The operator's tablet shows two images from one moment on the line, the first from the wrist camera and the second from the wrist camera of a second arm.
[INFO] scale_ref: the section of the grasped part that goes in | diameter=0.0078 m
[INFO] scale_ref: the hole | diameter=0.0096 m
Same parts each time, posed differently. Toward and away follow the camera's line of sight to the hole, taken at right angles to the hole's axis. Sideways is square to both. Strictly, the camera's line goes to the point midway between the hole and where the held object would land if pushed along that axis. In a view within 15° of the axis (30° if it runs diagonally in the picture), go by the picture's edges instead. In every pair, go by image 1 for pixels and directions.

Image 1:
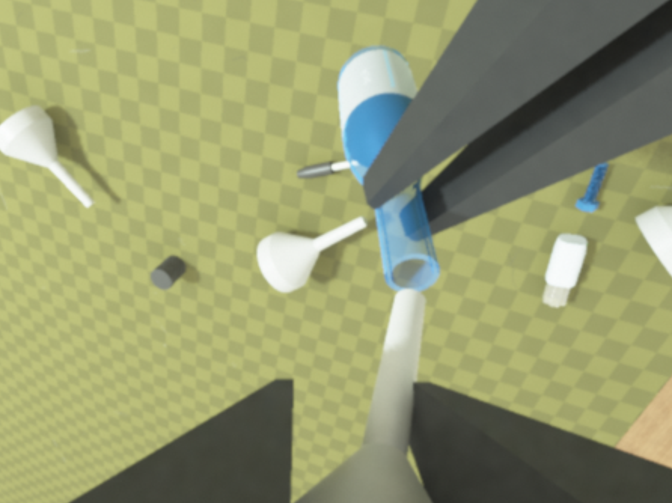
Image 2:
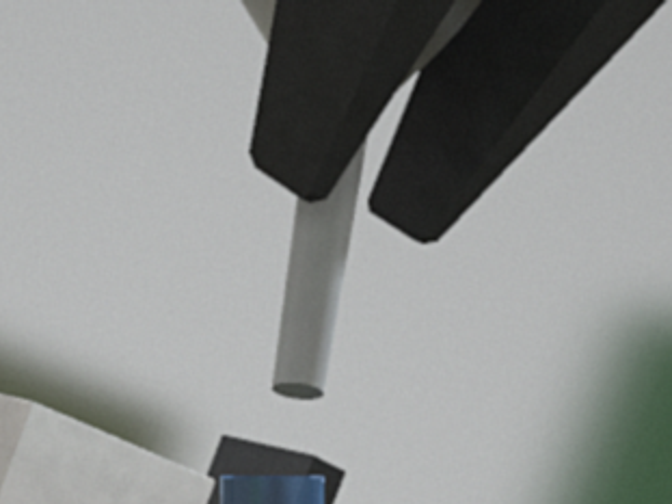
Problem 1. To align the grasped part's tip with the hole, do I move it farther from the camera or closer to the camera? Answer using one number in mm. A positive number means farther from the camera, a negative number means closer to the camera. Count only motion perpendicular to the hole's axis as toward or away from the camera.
+2.6
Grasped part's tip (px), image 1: (410, 299)

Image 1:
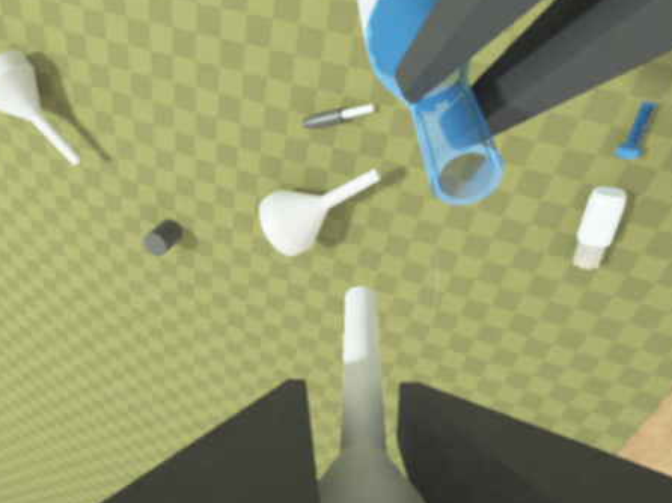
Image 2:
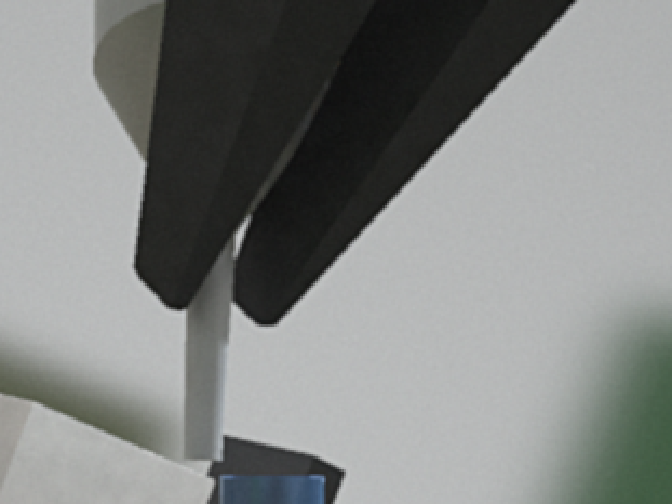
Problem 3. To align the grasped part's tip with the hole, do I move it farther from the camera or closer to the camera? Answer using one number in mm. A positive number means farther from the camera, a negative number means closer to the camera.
-23.1
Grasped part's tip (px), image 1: (360, 296)

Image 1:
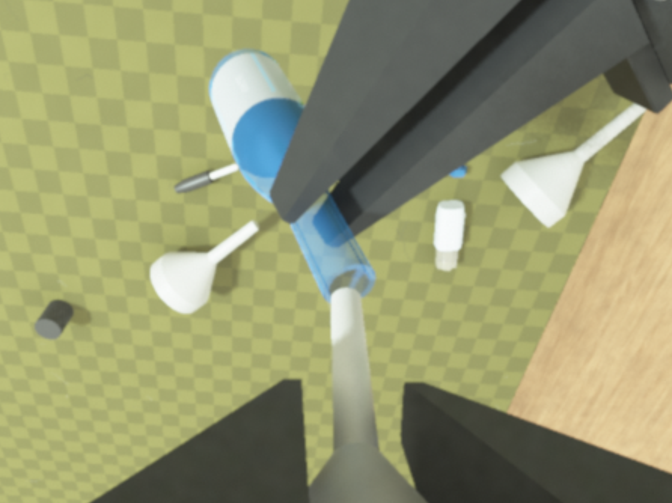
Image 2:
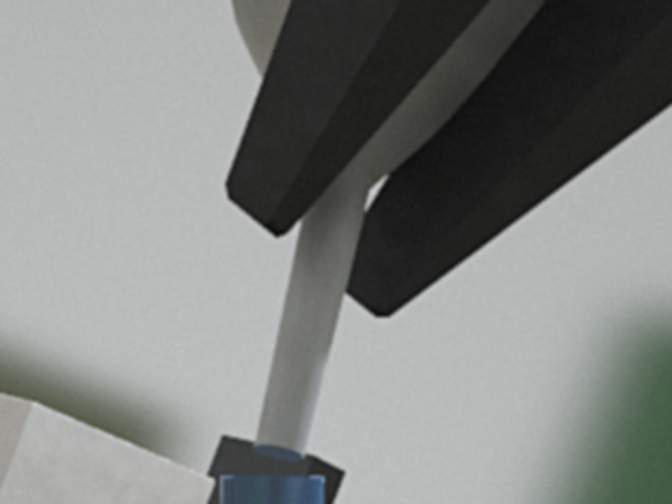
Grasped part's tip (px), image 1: (345, 298)

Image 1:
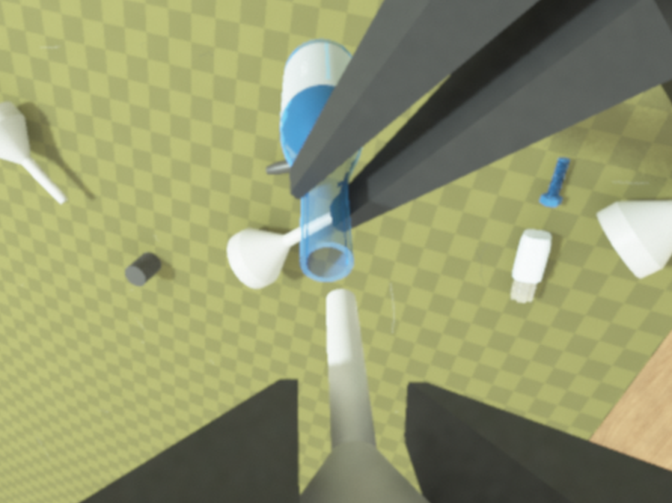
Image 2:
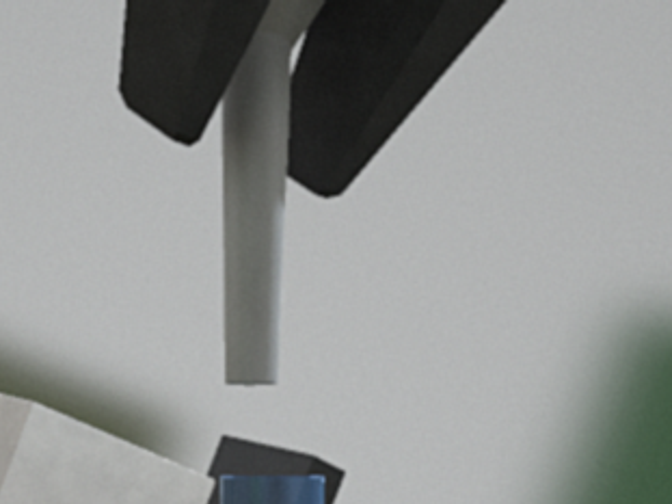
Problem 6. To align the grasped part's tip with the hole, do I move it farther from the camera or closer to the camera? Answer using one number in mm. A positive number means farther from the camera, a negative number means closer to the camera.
-1.1
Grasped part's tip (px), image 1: (341, 299)

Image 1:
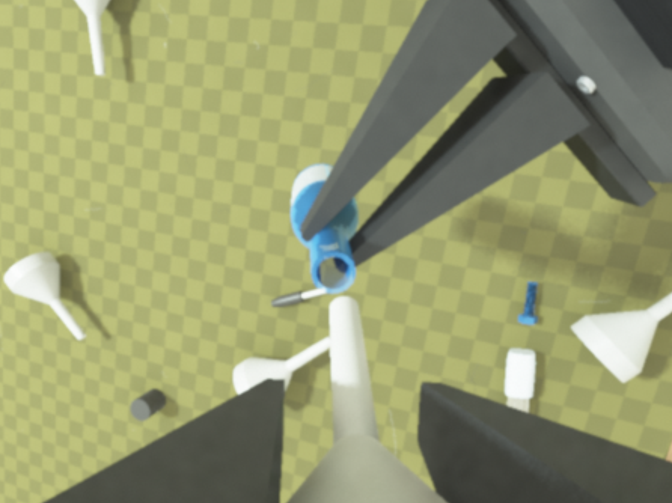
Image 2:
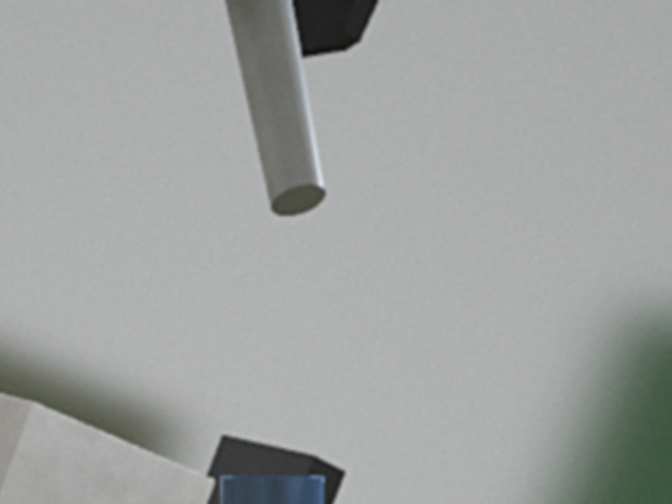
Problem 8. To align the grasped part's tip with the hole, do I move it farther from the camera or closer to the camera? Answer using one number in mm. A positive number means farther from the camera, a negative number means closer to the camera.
+3.7
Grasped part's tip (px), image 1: (344, 307)

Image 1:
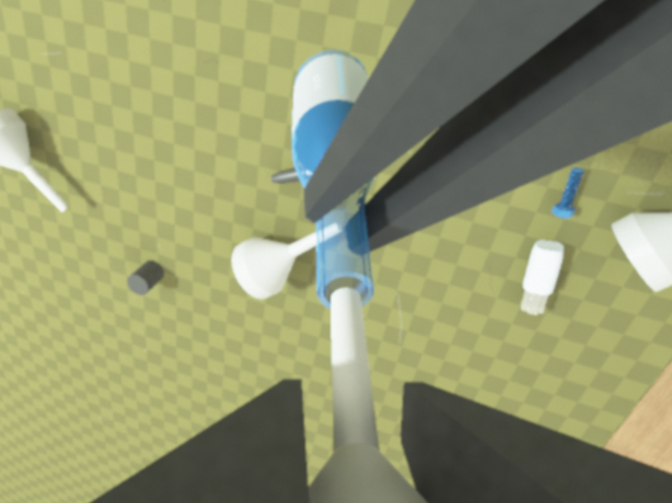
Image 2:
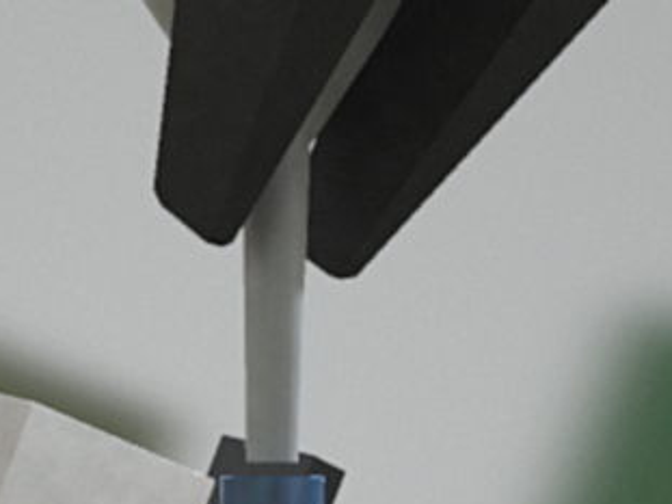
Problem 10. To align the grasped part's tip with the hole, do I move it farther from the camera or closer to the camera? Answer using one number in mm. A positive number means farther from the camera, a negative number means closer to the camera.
0.0
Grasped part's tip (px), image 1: (345, 298)
